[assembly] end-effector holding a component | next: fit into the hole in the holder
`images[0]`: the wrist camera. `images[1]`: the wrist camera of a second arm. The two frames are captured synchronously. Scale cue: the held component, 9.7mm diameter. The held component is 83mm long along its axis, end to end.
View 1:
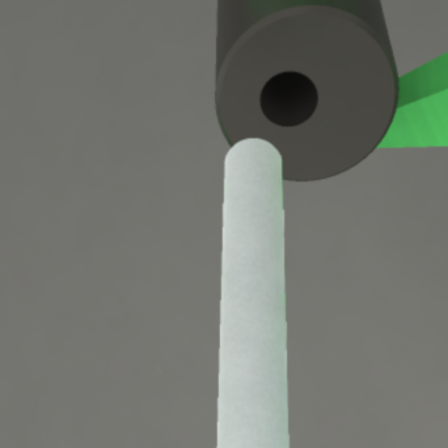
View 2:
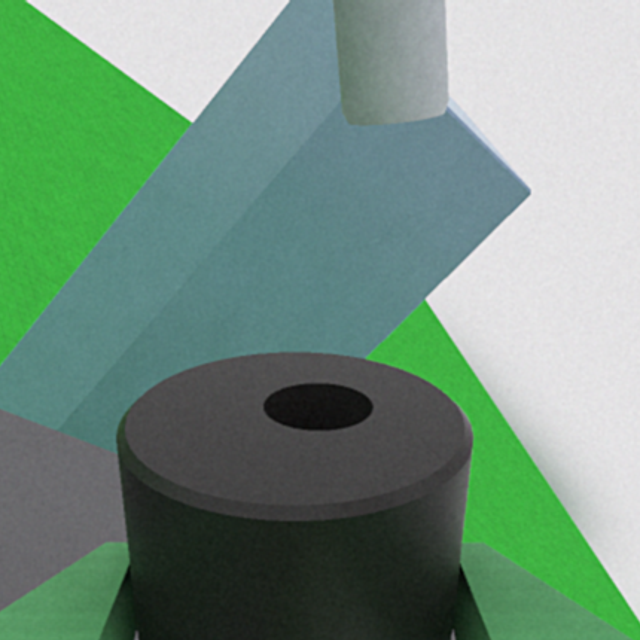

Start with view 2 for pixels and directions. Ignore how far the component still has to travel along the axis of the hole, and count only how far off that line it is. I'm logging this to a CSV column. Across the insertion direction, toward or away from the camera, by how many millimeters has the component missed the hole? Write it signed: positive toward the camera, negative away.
-4.8
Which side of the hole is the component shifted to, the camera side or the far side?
The far side, 4.8 mm.
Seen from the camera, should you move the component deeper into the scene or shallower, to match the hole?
Shallower
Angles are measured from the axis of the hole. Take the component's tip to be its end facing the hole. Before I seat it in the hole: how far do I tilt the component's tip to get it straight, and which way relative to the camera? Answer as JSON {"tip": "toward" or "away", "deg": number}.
{"tip": "away", "deg": 4}
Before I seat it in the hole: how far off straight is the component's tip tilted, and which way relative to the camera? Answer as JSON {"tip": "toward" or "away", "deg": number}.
{"tip": "toward", "deg": 4}
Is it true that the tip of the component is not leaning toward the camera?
No
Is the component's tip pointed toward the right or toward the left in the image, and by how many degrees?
Toward the right, 7°
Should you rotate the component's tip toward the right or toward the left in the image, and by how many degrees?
Toward the left, 7°
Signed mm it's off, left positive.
-6.5 mm
